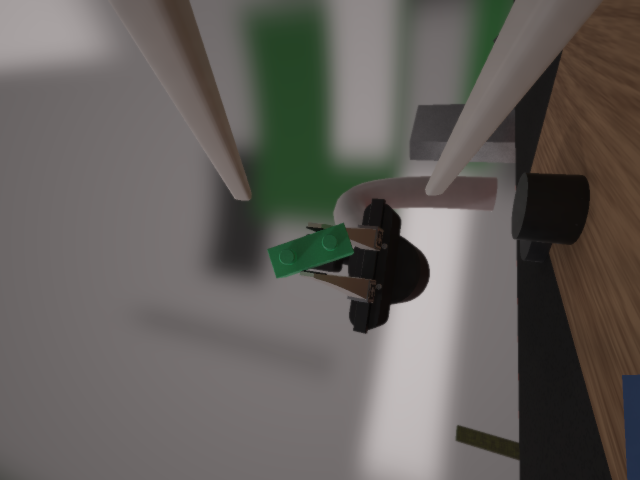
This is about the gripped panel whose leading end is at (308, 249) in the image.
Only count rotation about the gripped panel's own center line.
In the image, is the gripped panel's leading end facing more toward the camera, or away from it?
toward
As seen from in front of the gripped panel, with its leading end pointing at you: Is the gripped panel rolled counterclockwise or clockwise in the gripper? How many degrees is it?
counterclockwise, 28 deg
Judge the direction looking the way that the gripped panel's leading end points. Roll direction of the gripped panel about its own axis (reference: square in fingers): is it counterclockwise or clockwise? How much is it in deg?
clockwise, 28 deg
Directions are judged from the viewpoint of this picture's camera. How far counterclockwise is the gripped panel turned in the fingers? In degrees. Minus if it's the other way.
28
